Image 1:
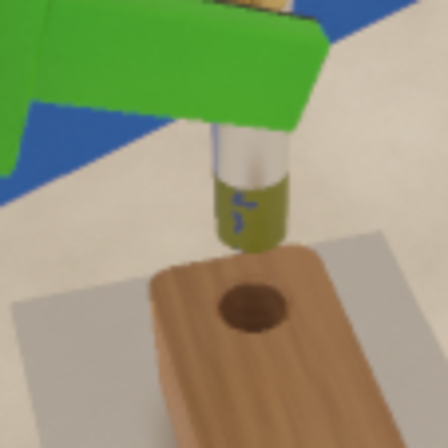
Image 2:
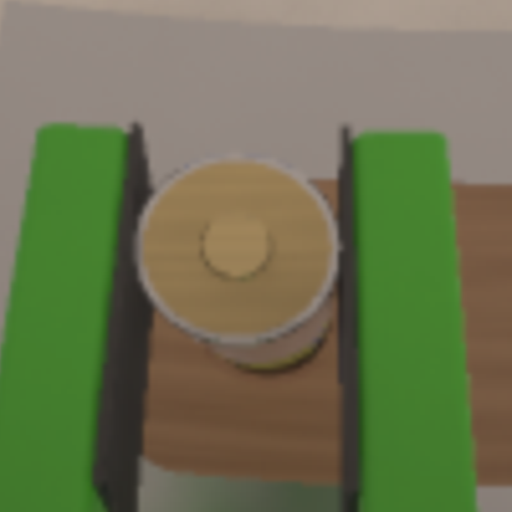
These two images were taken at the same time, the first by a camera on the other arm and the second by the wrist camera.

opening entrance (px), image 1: (253, 302)
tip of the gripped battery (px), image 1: (252, 229)
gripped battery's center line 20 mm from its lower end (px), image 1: (250, 147)
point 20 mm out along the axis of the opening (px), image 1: (252, 231)
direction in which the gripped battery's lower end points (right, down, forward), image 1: [-0.04, 0.59, 0.81]
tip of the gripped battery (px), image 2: (261, 304)
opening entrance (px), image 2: (267, 317)
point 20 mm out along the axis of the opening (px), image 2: (261, 304)
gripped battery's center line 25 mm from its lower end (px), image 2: (251, 281)
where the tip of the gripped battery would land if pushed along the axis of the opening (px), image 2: (267, 317)
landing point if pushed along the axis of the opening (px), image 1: (253, 302)
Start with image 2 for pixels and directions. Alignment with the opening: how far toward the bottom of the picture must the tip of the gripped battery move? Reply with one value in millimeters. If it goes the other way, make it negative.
0
